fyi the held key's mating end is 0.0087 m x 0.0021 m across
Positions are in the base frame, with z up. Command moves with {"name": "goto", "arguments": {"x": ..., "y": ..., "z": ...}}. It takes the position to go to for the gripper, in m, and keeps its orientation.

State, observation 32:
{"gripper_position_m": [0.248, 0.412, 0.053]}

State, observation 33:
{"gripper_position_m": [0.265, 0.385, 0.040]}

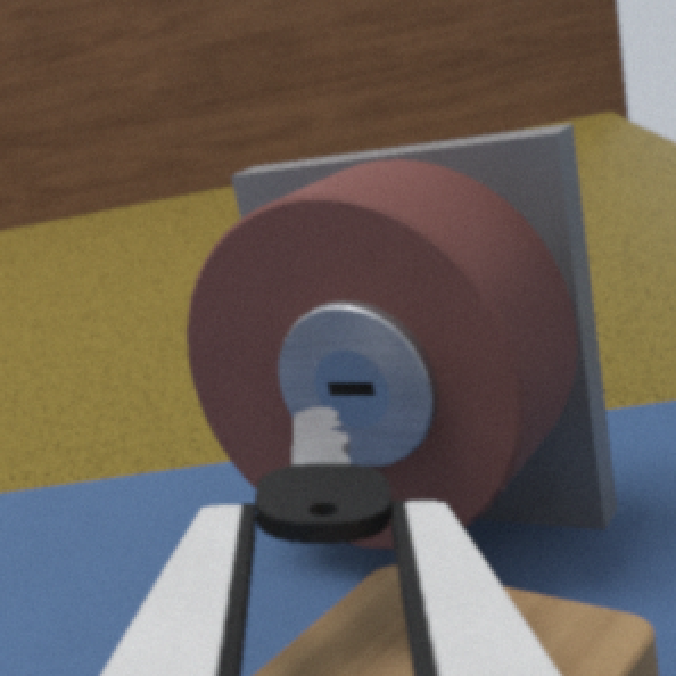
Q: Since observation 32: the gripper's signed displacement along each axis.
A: [0.017, -0.027, -0.013]
